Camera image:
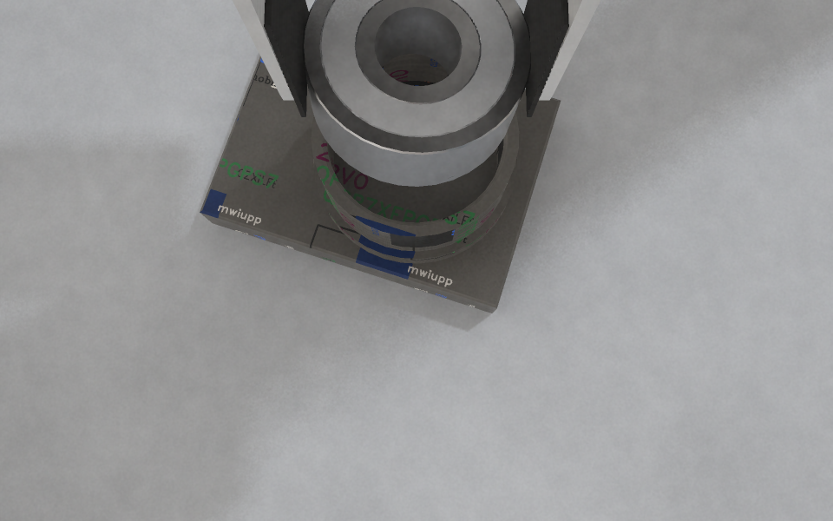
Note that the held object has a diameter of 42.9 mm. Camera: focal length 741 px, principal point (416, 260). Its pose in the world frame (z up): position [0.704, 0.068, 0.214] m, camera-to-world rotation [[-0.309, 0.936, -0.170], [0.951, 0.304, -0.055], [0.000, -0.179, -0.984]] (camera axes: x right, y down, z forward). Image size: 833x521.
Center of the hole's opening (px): (415, 134)
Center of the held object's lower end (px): (413, 89)
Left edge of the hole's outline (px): (326, 135)
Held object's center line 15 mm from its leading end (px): (417, 52)
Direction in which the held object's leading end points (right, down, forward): [-0.06, 0.24, 0.97]
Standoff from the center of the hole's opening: 28 mm
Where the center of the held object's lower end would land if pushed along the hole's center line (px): (413, 134)
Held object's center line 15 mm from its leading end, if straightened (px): (413, 56)
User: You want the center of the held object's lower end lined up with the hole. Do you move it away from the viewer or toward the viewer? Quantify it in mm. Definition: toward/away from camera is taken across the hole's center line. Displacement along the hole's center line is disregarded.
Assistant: 0 mm
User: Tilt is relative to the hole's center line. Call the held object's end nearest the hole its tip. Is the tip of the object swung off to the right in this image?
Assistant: No.
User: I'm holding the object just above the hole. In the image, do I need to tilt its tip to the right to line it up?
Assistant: Yes
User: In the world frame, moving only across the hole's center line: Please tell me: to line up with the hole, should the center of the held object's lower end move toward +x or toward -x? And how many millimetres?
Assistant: 0 mm
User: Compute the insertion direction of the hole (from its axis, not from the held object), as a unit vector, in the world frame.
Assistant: [0.00, 0.00, -1.00]
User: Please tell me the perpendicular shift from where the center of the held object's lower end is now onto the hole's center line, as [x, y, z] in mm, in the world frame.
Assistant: [-0.1, 0.3, 0.0]
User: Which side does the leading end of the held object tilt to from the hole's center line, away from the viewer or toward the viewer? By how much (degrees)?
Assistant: Toward, 3°
